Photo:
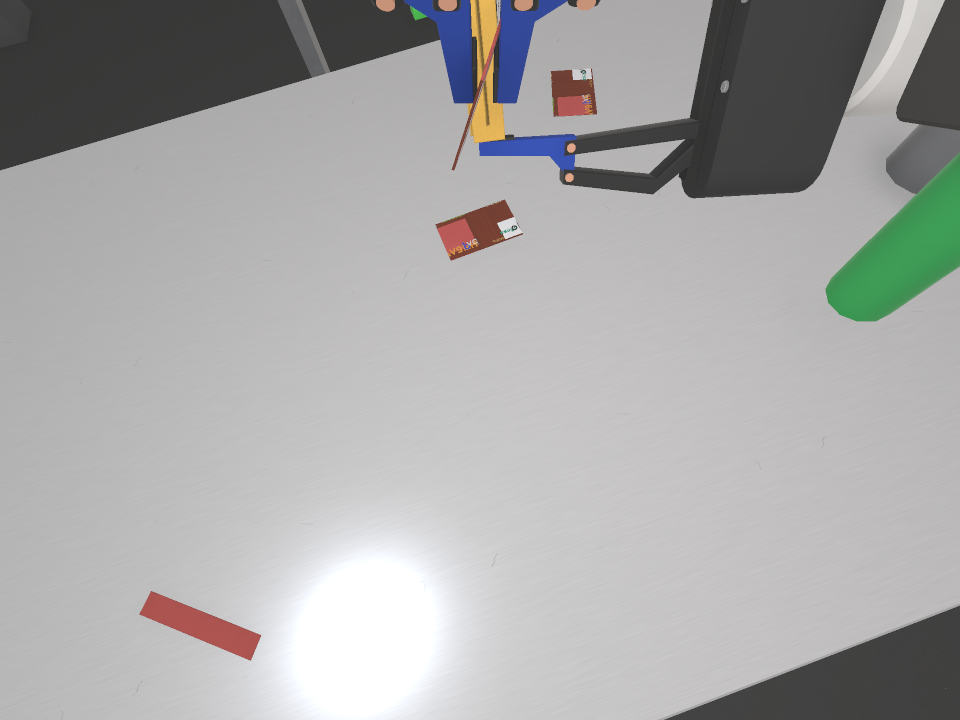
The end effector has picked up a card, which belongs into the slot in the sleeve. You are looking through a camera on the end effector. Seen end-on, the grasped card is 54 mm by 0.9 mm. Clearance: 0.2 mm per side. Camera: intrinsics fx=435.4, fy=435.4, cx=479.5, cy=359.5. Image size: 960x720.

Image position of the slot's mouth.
[482, 59]

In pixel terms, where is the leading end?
[483, 81]

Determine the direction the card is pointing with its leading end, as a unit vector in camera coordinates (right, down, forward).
[0.01, -0.53, 0.85]

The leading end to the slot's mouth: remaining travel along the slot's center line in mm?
Hard to tell from nearly end-on: about 0 to 11 mm. A look from the side would settle it.

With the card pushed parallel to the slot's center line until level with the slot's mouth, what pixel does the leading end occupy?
[483, 80]

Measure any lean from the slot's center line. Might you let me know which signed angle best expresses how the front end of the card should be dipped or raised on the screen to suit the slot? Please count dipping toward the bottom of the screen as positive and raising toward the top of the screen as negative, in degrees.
-3°

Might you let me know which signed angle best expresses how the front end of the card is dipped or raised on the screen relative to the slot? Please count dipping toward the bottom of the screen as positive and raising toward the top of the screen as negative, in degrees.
+3°

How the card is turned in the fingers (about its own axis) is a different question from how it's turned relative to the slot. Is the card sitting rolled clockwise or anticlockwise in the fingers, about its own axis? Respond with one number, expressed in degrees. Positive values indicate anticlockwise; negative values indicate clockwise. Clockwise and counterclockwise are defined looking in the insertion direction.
-21

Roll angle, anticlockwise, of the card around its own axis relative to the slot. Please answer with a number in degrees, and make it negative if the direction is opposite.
-27

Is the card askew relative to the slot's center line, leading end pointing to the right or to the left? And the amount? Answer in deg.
Right, 2°

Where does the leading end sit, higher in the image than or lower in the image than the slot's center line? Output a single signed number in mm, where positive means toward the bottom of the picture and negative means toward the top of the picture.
+8
